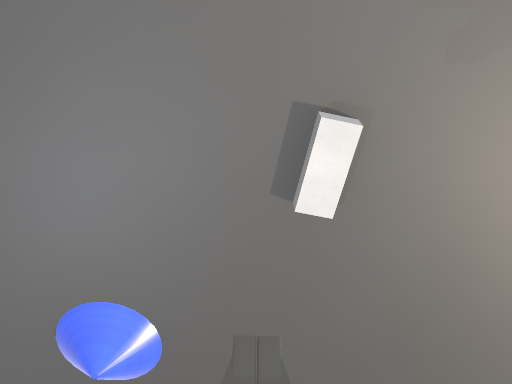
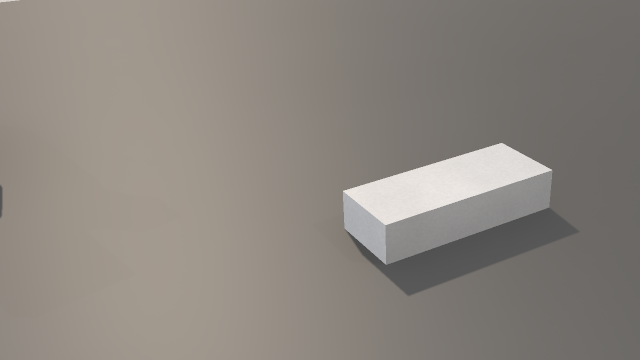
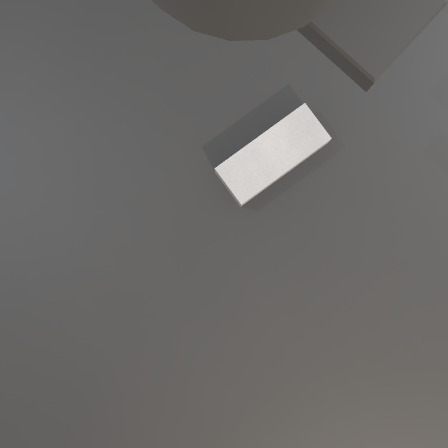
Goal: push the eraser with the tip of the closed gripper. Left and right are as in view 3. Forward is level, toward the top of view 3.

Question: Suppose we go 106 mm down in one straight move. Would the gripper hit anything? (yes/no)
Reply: no
